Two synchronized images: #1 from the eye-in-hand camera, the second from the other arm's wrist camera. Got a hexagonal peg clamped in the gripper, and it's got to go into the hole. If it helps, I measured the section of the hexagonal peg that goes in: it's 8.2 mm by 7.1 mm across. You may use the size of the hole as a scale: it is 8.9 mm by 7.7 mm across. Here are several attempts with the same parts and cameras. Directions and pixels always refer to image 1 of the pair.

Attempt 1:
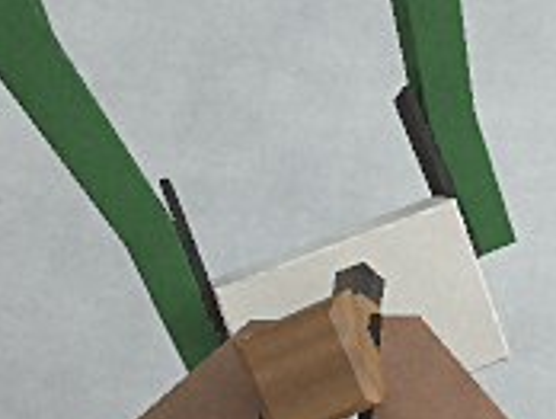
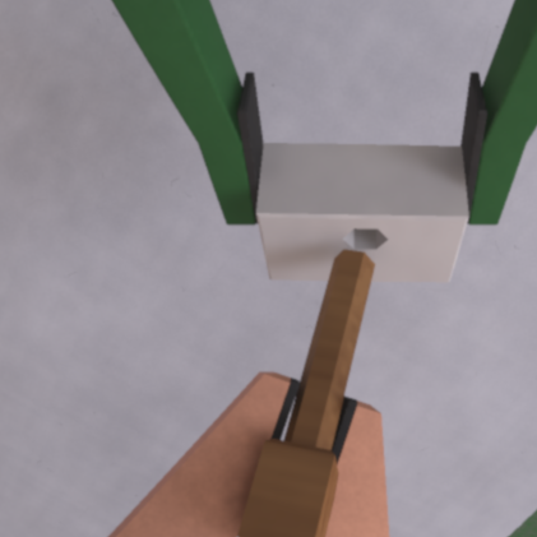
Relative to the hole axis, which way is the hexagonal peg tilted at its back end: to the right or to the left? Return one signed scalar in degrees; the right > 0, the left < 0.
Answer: -12.9
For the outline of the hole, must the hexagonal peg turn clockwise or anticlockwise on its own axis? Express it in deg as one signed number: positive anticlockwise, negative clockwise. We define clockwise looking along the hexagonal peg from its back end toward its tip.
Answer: -3.8
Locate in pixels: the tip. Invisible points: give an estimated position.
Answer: (356,319)
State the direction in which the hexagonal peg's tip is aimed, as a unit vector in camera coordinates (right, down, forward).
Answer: [0.07, 0.05, 1.00]

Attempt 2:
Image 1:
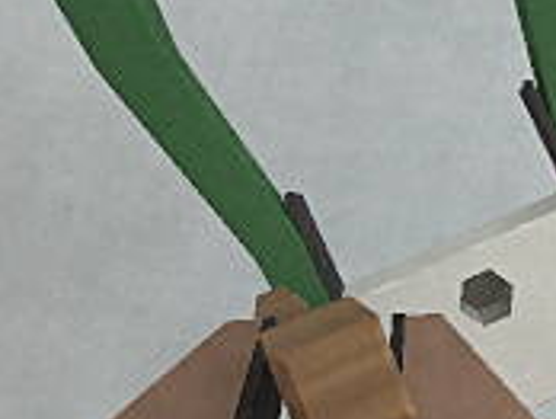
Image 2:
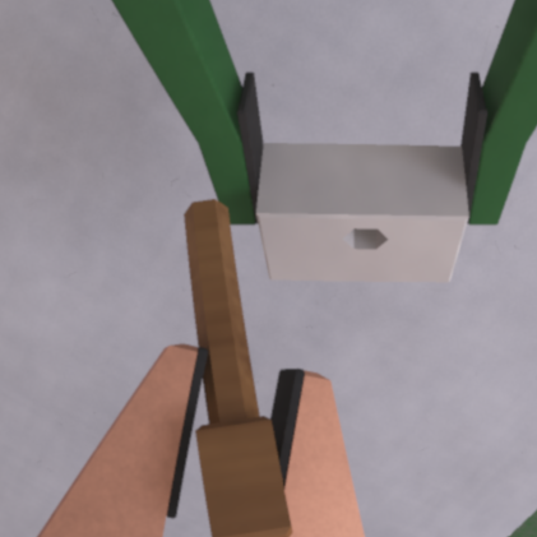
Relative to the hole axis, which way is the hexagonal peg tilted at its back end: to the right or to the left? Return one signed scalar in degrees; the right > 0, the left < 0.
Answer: 12.3
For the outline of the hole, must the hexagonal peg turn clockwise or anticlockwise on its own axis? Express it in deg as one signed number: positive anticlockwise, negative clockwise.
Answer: 3.0
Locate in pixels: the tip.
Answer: (278,312)
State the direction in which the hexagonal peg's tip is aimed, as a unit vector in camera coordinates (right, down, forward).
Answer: [-0.20, 0.01, 0.98]

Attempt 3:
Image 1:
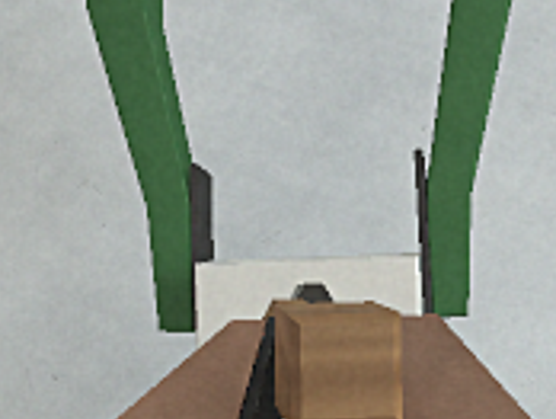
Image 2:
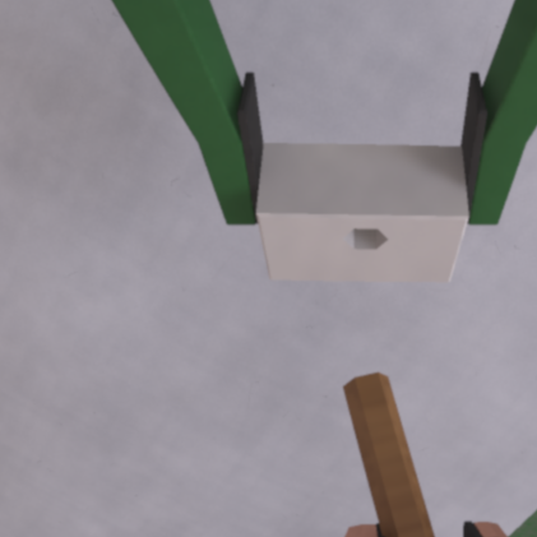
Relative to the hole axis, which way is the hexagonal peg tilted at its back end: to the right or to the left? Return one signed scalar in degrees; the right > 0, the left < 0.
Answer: 14.4
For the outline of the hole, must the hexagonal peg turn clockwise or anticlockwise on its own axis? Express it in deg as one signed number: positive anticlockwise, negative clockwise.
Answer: 1.2
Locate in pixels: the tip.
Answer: (286,322)
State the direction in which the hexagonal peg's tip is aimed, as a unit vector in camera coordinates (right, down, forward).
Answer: [-0.18, 0.06, 0.98]

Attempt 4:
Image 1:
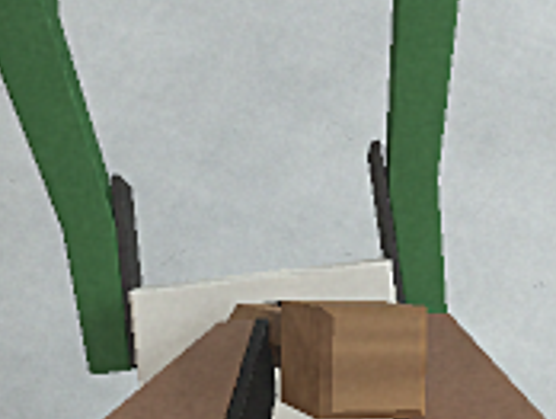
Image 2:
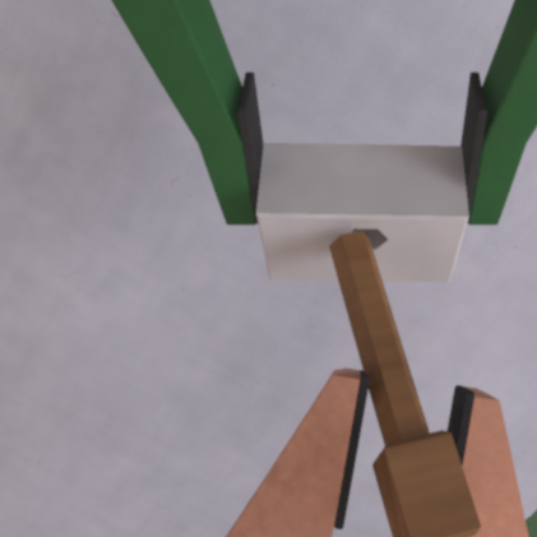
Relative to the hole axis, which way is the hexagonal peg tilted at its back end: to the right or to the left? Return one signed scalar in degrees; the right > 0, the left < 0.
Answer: 14.9
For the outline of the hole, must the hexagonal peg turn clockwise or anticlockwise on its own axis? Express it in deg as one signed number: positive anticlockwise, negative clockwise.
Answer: 7.7
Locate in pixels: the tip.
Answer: (250,327)
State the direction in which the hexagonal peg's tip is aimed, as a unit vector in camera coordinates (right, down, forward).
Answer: [-0.32, 0.08, 0.94]

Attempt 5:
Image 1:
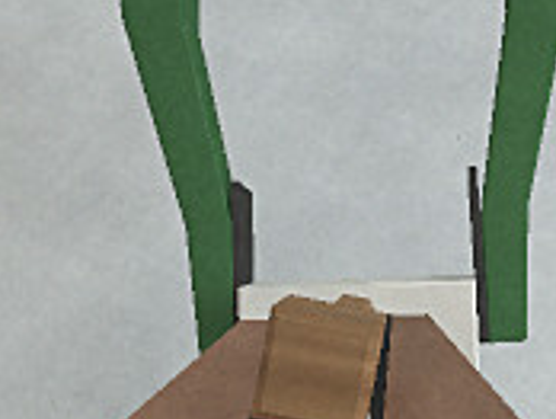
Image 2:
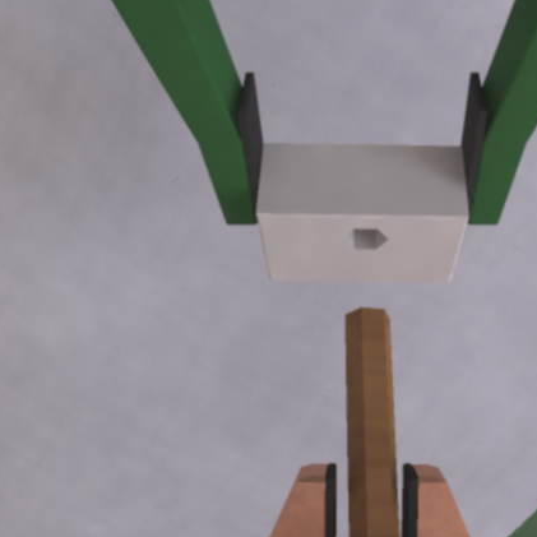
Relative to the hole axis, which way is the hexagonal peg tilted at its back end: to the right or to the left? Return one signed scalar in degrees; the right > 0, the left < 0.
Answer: 1.6
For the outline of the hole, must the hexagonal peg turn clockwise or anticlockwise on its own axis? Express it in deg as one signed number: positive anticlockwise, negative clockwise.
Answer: 13.0
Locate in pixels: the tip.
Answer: (352,319)
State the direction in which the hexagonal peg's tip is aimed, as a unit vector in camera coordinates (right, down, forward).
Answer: [0.04, 0.06, 1.00]
